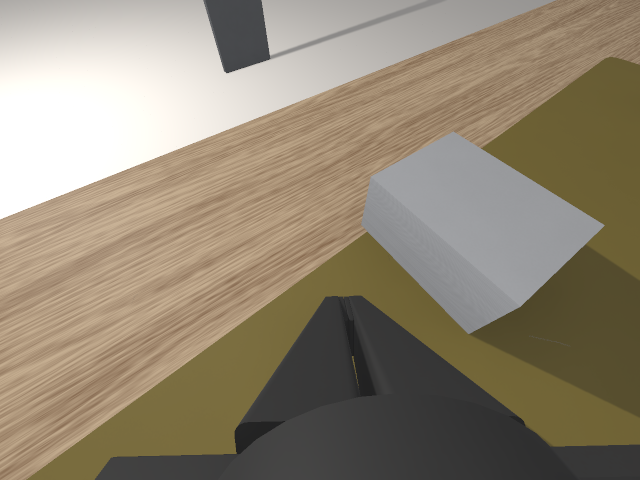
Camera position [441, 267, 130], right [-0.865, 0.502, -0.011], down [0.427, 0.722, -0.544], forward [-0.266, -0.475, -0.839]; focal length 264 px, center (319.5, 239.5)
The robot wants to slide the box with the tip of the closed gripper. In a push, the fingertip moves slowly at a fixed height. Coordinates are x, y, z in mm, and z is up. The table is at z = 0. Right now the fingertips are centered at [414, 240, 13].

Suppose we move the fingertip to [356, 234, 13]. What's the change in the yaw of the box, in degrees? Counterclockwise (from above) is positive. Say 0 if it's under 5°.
0

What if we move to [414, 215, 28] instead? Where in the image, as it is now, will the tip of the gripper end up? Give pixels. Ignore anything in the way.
[315, 255]
